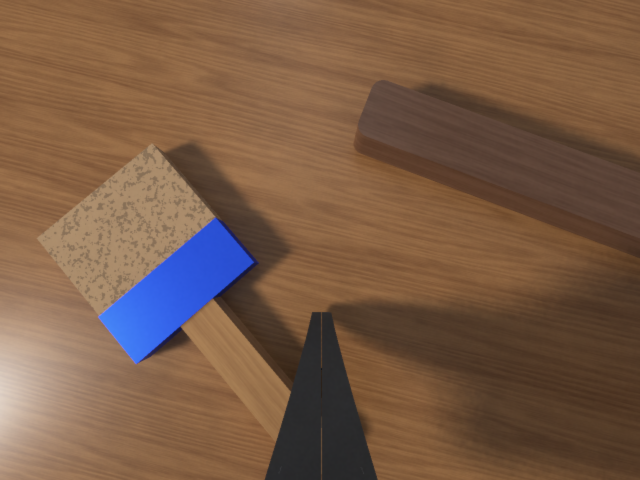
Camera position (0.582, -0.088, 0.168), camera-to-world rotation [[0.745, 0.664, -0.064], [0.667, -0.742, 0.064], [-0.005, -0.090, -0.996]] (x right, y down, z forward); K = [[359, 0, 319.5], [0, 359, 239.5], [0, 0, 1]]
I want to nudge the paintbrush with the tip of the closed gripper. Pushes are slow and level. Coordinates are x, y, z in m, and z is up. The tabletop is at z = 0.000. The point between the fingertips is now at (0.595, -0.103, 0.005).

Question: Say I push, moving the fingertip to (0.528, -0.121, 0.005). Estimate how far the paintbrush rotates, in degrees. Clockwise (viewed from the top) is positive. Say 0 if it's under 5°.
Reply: -18

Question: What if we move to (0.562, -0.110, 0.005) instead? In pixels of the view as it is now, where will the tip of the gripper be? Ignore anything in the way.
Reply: (255, 278)

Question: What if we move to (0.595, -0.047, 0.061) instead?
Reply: (444, 197)
